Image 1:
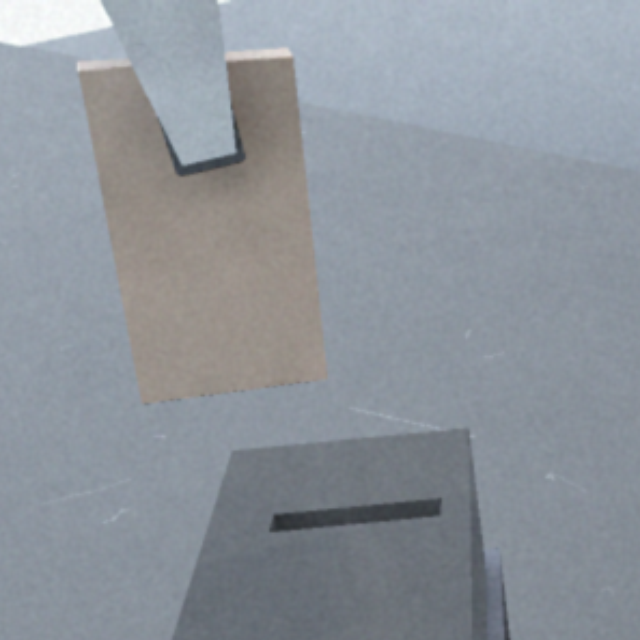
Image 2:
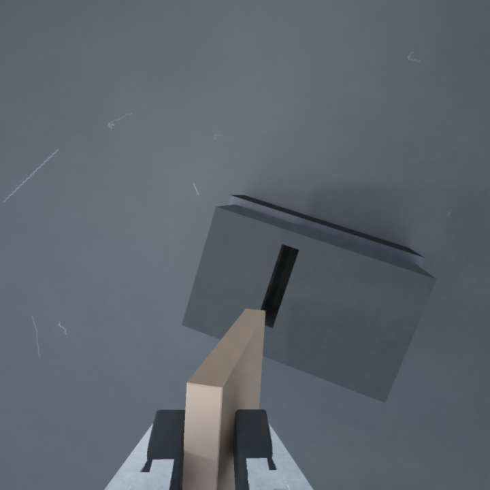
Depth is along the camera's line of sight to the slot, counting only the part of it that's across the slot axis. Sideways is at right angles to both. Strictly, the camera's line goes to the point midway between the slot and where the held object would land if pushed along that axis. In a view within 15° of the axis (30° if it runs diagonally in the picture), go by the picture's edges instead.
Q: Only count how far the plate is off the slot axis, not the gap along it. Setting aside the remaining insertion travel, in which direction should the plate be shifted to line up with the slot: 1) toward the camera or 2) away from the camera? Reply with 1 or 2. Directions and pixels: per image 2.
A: 1

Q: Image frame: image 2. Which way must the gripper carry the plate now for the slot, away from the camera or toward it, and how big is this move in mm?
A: Toward the camera, 16 mm.

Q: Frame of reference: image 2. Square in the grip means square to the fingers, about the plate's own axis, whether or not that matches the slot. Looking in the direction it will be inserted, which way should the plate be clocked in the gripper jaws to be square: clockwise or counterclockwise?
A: Counterclockwise

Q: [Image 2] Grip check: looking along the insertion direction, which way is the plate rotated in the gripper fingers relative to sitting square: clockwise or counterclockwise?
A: Clockwise

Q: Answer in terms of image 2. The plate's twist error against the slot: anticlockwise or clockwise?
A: The twist error is anticlockwise.

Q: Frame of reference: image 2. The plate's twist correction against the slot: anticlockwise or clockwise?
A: The twist correction is clockwise.

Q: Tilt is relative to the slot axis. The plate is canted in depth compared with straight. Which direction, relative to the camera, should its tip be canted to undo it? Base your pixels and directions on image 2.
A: Toward the camera
